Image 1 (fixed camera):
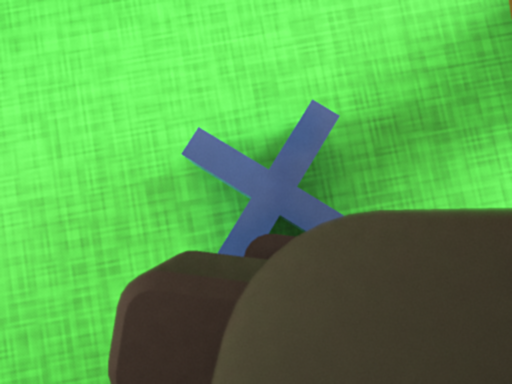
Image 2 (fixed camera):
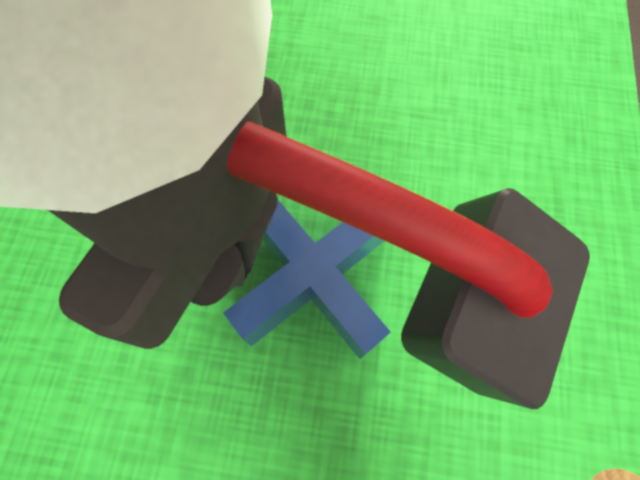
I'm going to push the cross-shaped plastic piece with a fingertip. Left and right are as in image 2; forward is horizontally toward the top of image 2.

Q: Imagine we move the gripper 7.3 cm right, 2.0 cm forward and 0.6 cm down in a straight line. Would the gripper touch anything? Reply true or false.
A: true
